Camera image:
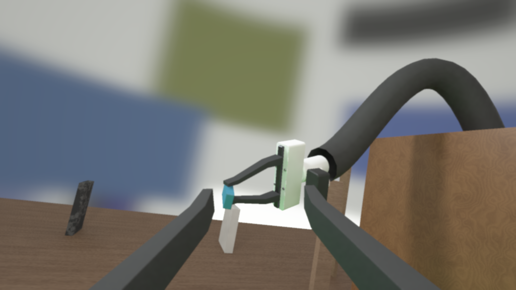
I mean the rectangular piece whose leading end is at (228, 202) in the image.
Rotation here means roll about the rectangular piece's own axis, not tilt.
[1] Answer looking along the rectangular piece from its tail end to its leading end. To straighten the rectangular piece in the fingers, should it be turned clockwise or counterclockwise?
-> Clockwise
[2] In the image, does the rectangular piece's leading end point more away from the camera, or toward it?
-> Toward
